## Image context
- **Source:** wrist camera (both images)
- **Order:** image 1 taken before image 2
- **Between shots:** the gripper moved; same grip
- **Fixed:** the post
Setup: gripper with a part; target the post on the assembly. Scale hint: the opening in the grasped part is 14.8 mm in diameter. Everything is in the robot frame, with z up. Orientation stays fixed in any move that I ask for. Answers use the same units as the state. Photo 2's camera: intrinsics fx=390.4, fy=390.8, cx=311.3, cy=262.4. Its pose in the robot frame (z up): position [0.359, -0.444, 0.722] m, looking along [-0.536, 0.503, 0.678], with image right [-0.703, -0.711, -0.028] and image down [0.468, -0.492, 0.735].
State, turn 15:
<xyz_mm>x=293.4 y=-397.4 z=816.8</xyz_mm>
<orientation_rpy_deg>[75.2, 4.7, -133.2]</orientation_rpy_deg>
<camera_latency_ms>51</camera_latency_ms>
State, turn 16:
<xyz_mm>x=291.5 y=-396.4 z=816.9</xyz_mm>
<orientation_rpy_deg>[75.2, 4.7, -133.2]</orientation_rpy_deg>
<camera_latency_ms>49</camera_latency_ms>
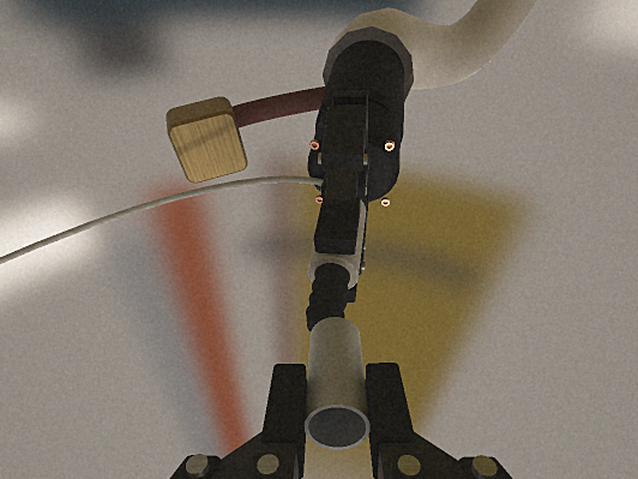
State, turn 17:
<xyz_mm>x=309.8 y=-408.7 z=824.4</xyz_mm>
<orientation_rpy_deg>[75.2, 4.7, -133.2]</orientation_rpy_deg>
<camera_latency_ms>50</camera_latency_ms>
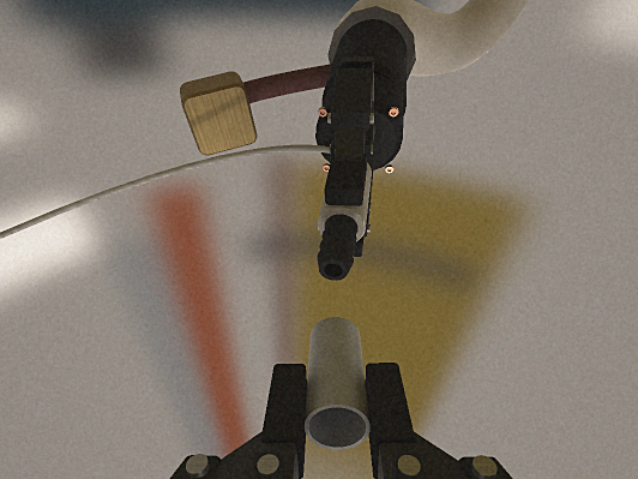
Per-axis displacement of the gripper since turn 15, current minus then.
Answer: x=16.4 y=-11.3 z=7.6
